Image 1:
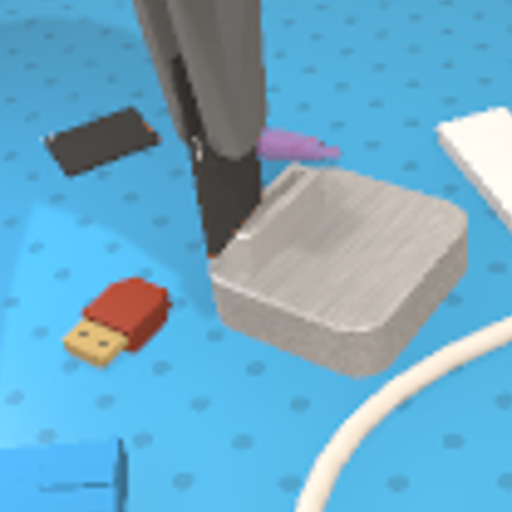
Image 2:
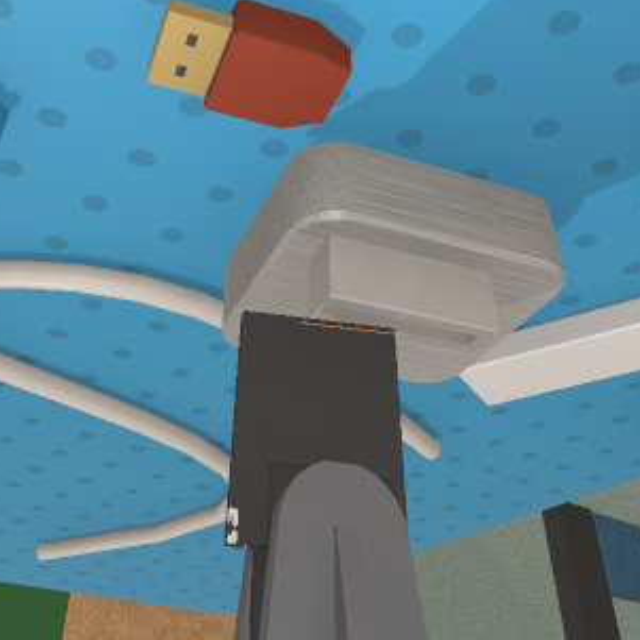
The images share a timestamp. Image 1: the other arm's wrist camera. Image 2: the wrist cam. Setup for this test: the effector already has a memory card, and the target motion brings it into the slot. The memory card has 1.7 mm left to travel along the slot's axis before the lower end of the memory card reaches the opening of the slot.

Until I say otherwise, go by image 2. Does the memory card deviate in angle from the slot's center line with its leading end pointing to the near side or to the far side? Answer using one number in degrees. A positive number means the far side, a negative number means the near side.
-2

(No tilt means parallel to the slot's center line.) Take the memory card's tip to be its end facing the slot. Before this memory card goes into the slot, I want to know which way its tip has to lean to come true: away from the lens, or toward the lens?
Away from the lens

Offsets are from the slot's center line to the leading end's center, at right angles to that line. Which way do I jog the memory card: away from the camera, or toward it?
away

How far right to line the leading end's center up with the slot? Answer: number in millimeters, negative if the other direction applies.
14

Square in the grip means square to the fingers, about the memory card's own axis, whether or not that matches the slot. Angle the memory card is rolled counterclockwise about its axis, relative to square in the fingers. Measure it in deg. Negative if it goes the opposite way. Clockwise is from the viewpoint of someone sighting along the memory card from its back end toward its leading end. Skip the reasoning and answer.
9

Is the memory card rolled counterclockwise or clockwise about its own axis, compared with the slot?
Counterclockwise

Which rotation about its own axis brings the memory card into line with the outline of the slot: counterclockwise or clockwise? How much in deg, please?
Clockwise, 9°

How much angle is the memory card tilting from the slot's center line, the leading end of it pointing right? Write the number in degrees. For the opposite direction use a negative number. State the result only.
1
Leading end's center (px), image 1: (237, 227)
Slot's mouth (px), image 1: (271, 198)
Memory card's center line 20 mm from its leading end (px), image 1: (226, 159)
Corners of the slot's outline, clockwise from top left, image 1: (234, 224), (295, 169), (307, 172), (246, 229)
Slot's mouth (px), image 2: (406, 327)
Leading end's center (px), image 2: (319, 322)
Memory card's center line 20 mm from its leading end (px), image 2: (318, 454)
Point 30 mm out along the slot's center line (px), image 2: (424, 526)
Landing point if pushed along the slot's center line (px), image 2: (319, 312)
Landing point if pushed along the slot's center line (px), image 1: (238, 233)

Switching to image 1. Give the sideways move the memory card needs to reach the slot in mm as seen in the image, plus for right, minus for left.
+9 mm

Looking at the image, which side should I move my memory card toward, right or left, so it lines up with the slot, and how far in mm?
Right, 9 mm
